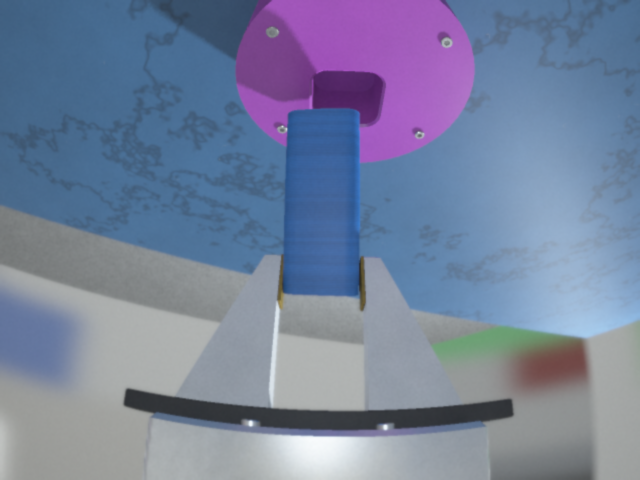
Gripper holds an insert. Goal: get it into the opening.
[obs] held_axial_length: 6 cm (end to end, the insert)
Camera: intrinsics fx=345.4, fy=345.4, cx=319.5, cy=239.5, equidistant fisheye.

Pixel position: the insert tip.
(325, 121)

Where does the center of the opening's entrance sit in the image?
(346, 100)

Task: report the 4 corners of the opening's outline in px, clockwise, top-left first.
(311, 71), (385, 74), (376, 126), (312, 124)

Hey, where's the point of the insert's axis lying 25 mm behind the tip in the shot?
(324, 189)

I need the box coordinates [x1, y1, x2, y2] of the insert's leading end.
[285, 108, 359, 133]

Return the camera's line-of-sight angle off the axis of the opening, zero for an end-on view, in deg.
39

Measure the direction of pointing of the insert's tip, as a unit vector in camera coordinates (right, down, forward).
[0.02, -1.00, 0.02]

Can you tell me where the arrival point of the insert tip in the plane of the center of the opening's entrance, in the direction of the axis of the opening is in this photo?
(325, 99)

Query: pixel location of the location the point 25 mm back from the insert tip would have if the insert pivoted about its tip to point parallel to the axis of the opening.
(324, 174)

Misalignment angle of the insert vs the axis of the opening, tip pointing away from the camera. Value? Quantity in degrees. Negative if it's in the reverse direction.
-27

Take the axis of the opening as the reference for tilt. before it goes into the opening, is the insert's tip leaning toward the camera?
yes

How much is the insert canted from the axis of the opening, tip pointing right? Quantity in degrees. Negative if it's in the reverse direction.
+1

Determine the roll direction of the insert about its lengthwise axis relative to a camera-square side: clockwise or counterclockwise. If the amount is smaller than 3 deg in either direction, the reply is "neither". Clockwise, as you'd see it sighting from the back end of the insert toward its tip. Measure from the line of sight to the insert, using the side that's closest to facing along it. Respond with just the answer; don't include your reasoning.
counterclockwise

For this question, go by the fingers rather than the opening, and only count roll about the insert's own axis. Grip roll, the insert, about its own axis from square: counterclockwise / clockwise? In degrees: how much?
6 deg counterclockwise

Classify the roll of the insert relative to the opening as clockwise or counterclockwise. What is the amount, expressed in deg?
6 deg counterclockwise

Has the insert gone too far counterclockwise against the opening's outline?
Yes

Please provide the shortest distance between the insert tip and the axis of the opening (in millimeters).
8.0
